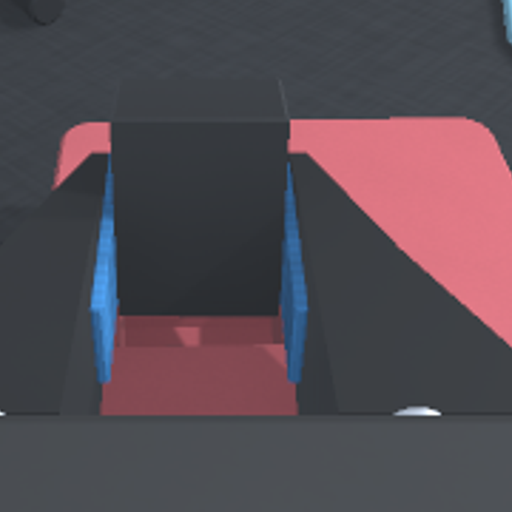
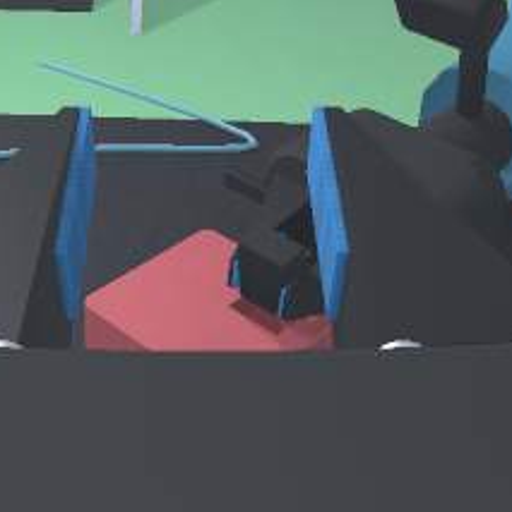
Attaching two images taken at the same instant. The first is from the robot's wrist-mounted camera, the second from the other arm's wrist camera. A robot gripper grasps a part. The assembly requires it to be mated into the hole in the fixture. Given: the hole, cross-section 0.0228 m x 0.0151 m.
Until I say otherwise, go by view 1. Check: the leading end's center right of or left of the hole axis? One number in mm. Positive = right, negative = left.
-0.1
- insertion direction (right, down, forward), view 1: [0.00, 0.78, 0.62]
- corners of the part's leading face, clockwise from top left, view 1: [128, 265], [268, 265], [275, 316], [122, 316]
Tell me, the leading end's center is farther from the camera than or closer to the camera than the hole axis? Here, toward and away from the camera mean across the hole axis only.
closer
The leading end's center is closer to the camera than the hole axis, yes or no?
yes
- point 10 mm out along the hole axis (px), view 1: [199, 250]
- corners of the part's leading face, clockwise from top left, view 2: [240, 295], [261, 277], [301, 301], [281, 319]
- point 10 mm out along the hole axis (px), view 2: [268, 290]
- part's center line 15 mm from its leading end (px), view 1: [199, 193]
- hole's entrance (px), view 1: [199, 302]
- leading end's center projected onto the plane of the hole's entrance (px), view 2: [269, 308]
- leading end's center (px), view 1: [198, 289]
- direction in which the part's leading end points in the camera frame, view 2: [0.04, 0.80, 0.60]
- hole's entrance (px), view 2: [265, 310]
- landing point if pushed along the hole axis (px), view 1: [198, 315]
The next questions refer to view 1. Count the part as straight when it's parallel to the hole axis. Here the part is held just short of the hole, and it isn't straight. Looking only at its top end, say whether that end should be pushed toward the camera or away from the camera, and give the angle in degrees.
Toward the camera, 10.0°
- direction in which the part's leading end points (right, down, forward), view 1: [0.00, 0.88, 0.48]
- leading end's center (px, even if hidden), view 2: [271, 298]
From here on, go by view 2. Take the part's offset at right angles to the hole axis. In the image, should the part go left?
Yes
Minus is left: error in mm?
1.5 mm
